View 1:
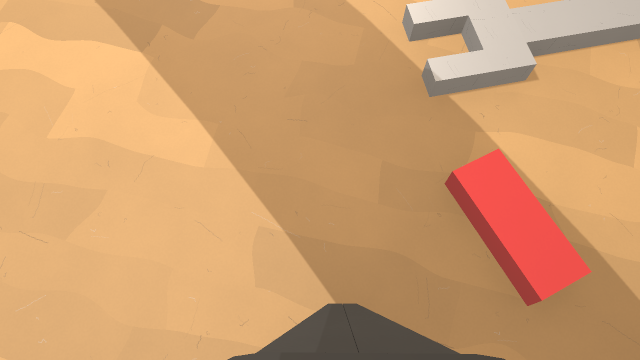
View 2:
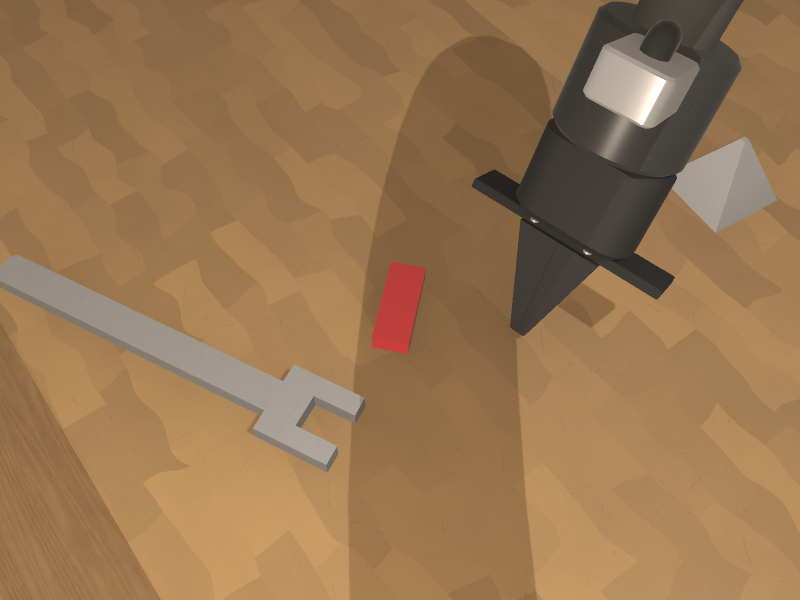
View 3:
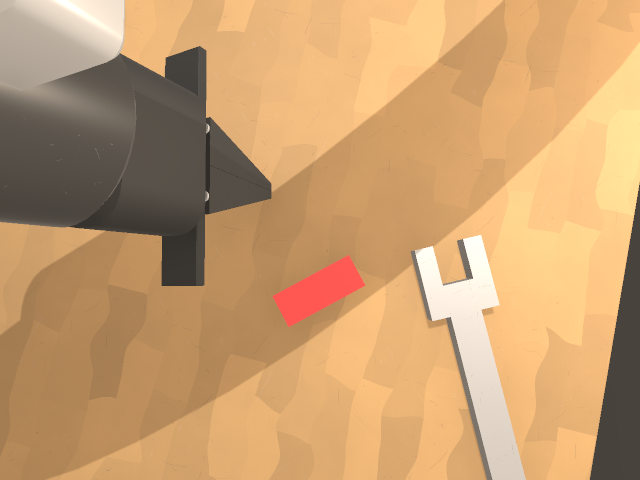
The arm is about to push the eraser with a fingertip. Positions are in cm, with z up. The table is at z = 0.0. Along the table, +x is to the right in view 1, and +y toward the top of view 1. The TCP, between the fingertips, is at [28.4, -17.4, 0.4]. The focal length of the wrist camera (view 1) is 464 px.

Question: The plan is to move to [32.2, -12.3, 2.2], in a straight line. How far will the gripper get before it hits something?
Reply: All the way

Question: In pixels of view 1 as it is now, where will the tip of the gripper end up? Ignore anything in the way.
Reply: [443, 168]
